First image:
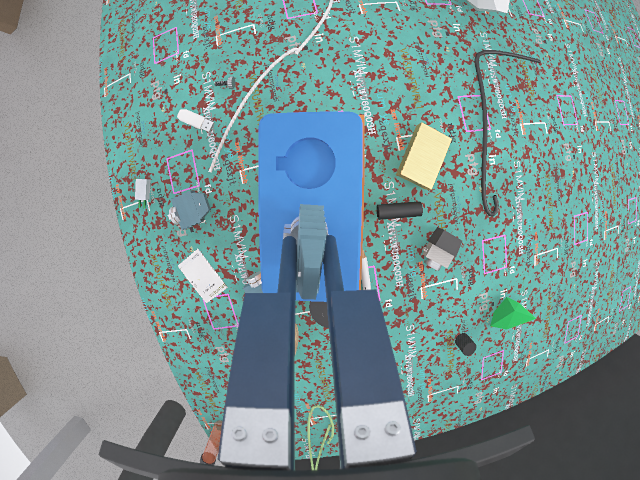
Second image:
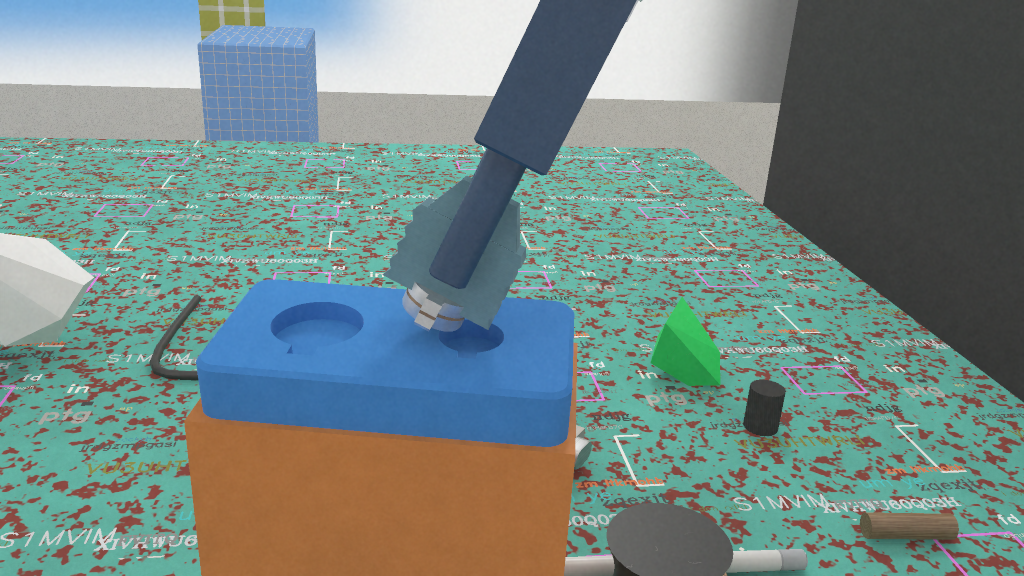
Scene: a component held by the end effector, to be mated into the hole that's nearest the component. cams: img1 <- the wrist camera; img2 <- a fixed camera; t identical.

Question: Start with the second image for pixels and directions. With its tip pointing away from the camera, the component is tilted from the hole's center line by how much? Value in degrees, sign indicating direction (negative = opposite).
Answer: -5
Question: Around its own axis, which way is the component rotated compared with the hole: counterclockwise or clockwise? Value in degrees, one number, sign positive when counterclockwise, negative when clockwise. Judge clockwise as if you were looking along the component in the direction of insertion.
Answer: -6
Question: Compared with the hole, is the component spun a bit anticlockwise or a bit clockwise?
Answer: clockwise
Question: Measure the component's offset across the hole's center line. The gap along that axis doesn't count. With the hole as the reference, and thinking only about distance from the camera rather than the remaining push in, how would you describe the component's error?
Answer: Further from the camera than the target
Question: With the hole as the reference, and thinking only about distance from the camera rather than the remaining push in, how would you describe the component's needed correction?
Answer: Closer to the camera
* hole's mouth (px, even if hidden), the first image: (309, 249)
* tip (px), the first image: (308, 229)
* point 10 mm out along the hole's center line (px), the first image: (307, 253)
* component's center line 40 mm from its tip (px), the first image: (310, 274)
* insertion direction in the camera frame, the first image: [0.08, -0.19, 0.98]
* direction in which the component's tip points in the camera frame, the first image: [-0.05, -0.56, 0.83]
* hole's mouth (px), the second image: (471, 335)
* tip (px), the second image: (430, 314)
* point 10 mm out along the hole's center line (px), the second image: (472, 309)
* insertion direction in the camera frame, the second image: [-0.05, 0.89, 0.45]
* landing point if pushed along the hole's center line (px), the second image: (430, 331)
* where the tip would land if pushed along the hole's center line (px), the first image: (310, 227)
